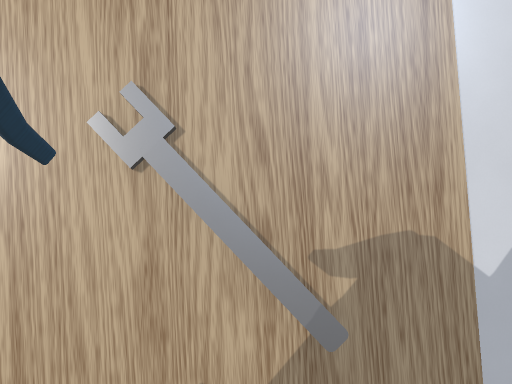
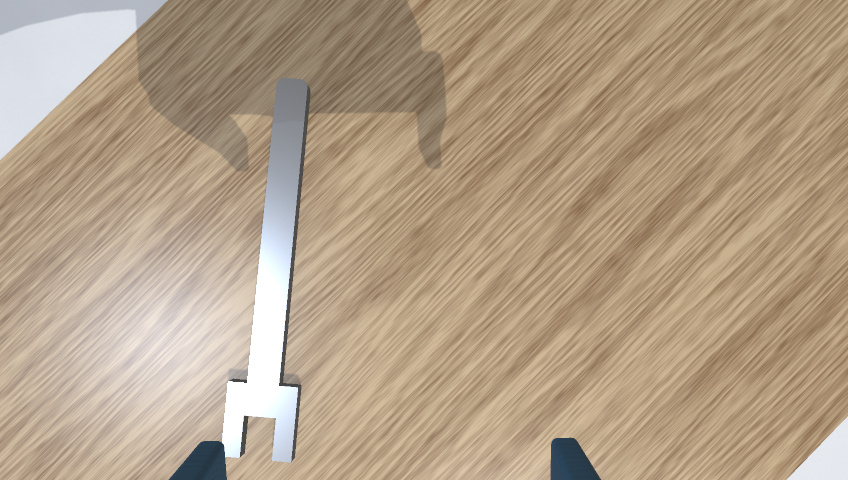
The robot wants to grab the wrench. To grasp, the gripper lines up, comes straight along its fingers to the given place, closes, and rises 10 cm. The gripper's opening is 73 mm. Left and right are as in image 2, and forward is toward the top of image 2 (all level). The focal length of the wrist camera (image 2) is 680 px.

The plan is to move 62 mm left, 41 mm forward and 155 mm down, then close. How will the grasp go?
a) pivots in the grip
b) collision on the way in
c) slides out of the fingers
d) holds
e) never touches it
d
